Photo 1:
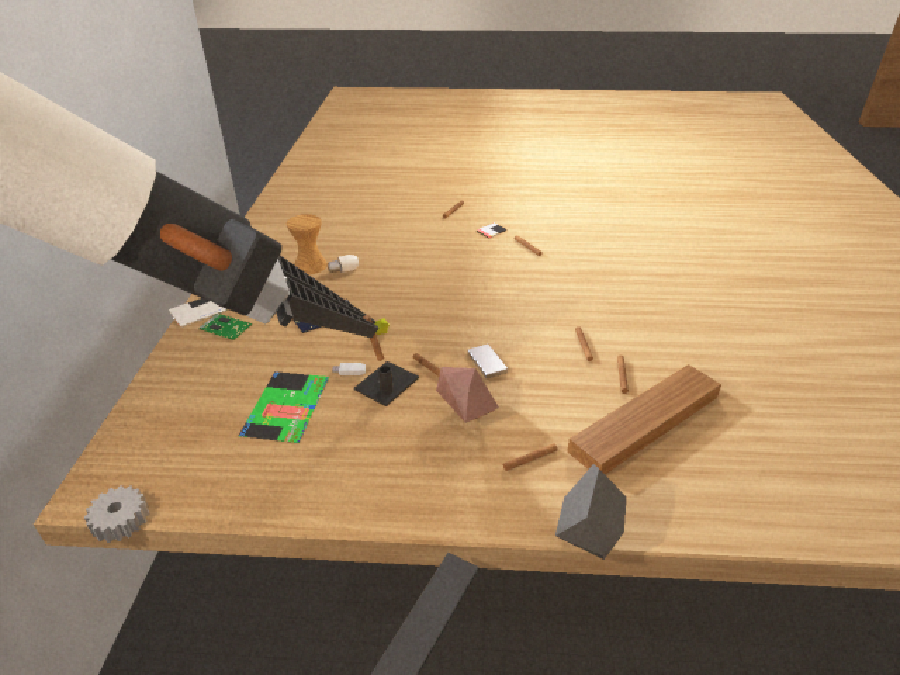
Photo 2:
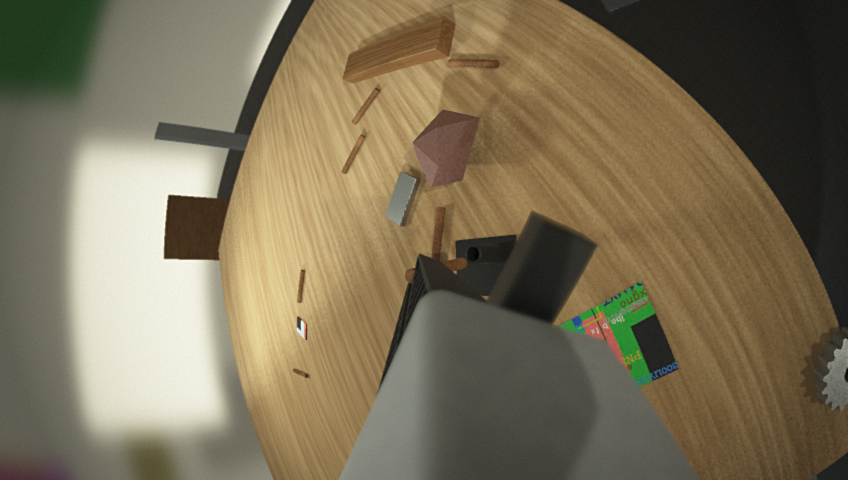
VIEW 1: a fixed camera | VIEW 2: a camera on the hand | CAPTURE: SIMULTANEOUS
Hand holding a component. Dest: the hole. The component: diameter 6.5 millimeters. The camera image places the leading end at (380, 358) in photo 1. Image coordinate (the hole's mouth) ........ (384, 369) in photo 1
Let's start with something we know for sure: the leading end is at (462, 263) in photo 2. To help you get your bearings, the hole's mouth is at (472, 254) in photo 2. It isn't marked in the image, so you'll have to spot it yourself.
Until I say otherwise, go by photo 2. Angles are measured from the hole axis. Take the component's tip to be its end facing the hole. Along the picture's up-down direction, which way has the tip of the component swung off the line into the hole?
Upward
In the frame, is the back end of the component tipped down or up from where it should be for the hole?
down
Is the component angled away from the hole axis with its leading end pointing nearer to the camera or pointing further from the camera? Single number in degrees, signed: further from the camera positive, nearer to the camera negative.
10
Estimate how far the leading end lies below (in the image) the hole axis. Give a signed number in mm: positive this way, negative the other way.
5.0
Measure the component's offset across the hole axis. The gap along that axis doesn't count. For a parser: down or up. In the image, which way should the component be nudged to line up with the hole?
up
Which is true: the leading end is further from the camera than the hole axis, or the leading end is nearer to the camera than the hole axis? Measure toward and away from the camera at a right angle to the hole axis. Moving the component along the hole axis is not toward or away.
Further
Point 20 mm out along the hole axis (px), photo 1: (383, 351)
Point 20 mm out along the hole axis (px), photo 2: (451, 254)
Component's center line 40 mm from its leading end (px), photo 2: (421, 273)
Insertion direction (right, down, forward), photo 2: [0.69, 0.03, 0.72]
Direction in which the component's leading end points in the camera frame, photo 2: [0.56, -0.06, 0.83]
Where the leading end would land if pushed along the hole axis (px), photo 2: (471, 262)
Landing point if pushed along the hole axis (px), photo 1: (381, 366)
